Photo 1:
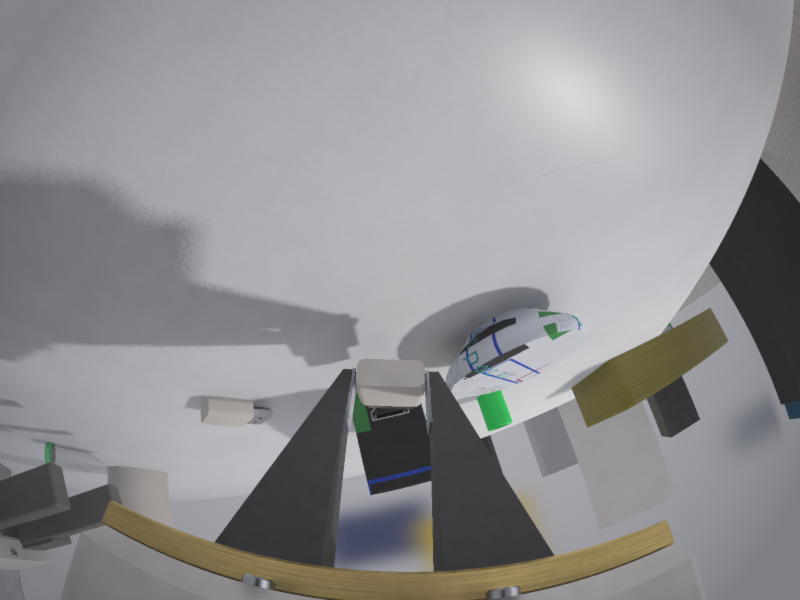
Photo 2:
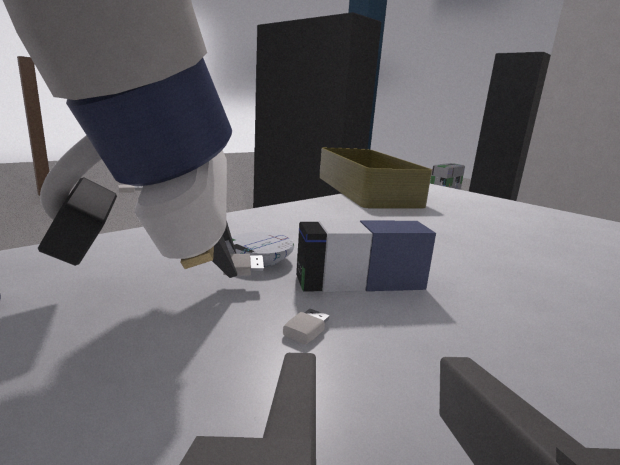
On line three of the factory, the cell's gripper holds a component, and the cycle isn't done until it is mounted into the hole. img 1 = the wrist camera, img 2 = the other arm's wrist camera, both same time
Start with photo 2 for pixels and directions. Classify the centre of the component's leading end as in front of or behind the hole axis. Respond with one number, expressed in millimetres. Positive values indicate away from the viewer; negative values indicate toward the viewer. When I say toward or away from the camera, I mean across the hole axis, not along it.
-1.4

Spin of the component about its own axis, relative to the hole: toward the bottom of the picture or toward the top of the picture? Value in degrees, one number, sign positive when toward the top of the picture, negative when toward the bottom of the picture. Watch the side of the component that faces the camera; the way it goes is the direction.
-15

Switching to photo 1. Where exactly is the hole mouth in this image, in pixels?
(389, 410)

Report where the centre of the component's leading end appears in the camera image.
(391, 402)

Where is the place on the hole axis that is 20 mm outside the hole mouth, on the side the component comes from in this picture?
(388, 396)

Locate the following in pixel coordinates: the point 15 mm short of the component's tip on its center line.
(390, 388)

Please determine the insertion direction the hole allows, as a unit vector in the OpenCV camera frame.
[-0.02, 0.54, 0.84]

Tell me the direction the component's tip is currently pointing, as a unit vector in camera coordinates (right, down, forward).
[-0.02, 0.54, 0.84]

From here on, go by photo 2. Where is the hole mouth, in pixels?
(299, 268)

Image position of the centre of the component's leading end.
(263, 264)

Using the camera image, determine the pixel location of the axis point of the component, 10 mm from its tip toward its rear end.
(248, 264)

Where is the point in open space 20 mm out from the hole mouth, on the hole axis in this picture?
(272, 268)

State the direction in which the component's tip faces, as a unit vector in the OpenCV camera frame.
[0.98, 0.00, 0.21]

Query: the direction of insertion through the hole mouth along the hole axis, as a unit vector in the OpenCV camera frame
[0.98, 0.00, 0.21]

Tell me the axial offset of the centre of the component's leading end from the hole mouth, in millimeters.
26.9

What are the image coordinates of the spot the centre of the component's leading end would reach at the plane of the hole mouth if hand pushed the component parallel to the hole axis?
(300, 263)

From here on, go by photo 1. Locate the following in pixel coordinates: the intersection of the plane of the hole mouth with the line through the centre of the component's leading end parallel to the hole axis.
(391, 419)

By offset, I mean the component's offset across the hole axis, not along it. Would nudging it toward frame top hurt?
No
